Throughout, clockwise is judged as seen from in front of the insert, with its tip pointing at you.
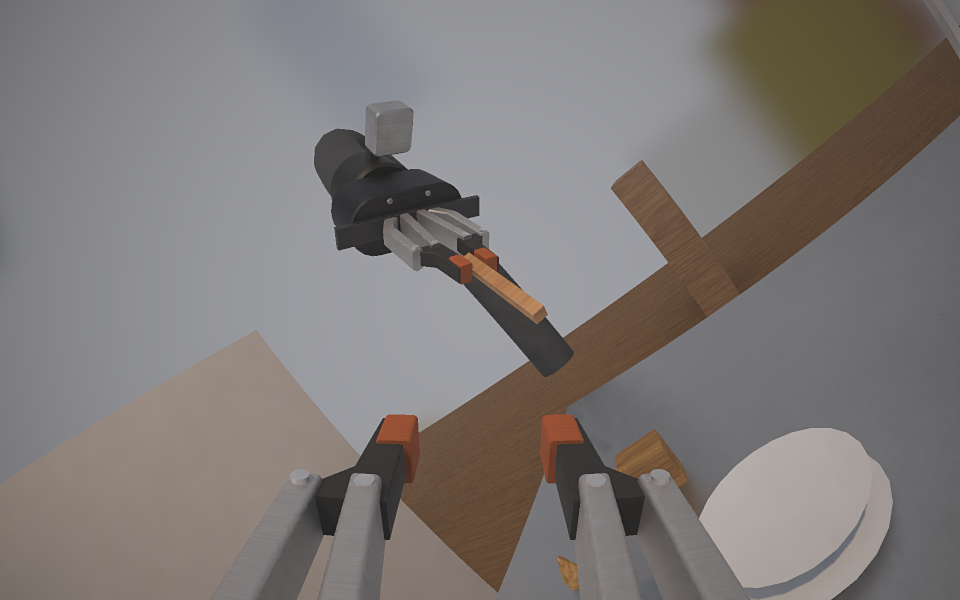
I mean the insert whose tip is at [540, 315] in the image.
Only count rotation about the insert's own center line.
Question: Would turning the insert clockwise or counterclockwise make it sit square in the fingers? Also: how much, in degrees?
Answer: 27° clockwise
